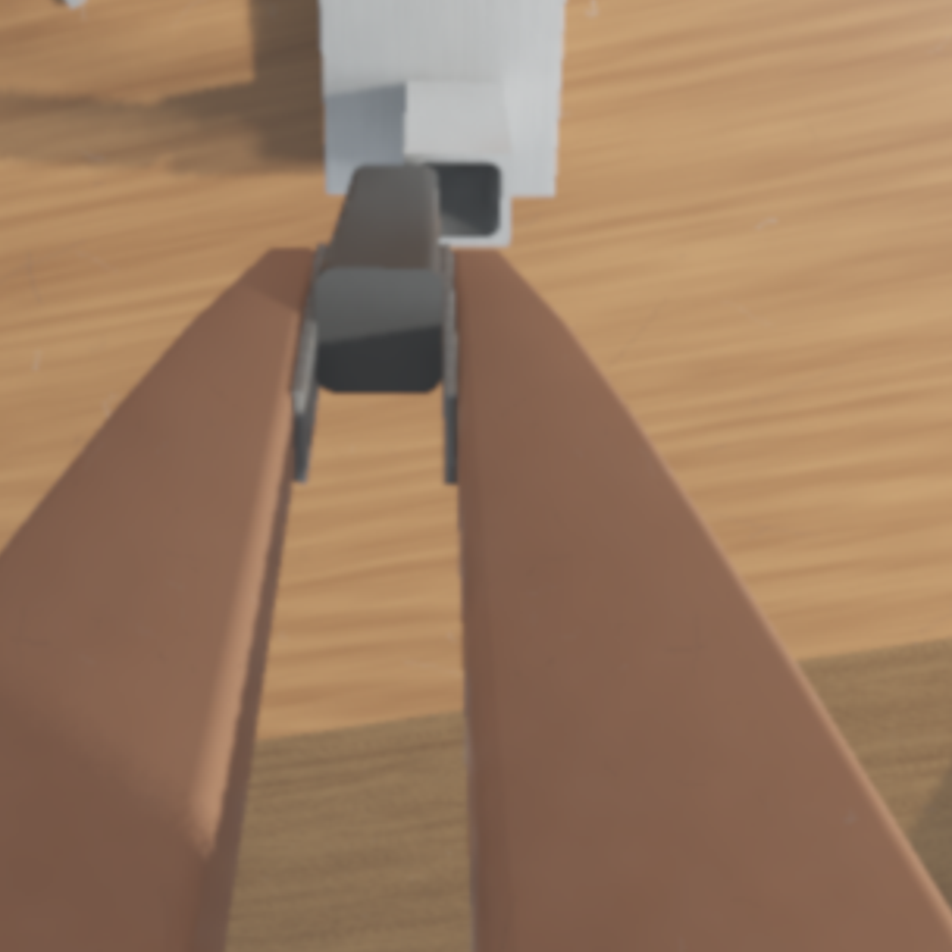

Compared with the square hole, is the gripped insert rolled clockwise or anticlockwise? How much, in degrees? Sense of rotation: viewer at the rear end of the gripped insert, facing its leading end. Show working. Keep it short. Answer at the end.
Across its leading end, its midline runs from (351, 206) to (436, 207)
Matched to the square hole, that would run from (351, 206) to (436, 207)
So it's rolled about 0°
So: 0°

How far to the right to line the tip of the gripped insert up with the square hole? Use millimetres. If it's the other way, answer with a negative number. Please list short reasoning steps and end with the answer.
Leading end at (394, 207), square hole at (457, 200)
Gap along the axis ≈ 3.2 mm
Pushed straight in, it lands at (394, 195)
Its miss has a component of 63.1 px to the left
Scale that way ≈ 6.61 px/mm
Offset = 63.1 / 6.61 = 9.5 mm
So: 9.5

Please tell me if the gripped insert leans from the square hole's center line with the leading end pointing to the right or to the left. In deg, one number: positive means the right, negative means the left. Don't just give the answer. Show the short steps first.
Leading end at (394, 207)
50 mm back along its center line: (381, 313)
If it were straight, that would be at (379, 453)
The difference has a component of 1.6 px to the right
At about 9.48 px/mm, that's 1.6 / 9.48 = 0.2 mm
Its rear end leans asin(0.2 / 50) = 0° that way
So: 0

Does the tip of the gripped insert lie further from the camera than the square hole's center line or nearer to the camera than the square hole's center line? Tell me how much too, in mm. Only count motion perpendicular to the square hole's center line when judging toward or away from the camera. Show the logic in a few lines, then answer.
Leading end at (394, 207), square hole at (457, 200)
Gap along the axis ≈ 3.2 mm
Pushed straight in, it lands at (394, 195)
Its miss has a component of 3.7 px nearer to the camera
Scale that way ≈ 5.74 px/mm
Offset = 3.7 / 5.74 = 0.6 mm
So: 0.6 mm nearer

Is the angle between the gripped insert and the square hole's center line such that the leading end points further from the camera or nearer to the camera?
further

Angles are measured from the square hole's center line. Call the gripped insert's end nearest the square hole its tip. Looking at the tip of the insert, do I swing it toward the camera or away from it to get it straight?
Toward

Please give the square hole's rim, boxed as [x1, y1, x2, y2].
[413, 161, 503, 238]
